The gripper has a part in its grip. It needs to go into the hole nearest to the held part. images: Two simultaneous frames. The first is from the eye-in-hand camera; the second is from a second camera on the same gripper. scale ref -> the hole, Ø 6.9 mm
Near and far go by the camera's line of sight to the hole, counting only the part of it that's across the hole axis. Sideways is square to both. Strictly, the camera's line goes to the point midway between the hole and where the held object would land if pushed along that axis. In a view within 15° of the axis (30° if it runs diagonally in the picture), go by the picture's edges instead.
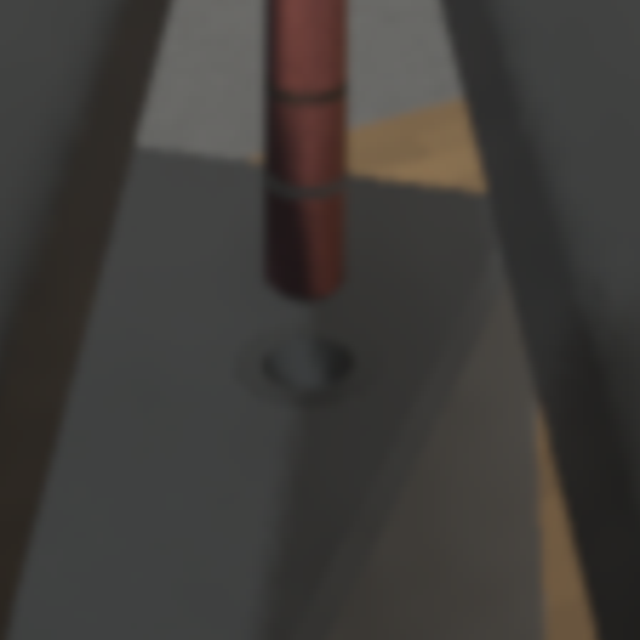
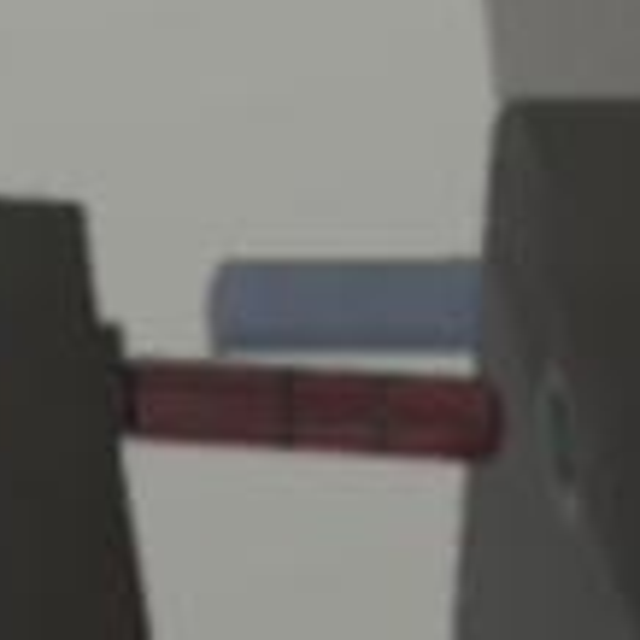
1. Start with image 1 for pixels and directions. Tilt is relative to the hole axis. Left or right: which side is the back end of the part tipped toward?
Right
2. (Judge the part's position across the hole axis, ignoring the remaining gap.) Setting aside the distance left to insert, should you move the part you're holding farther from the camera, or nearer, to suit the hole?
Nearer
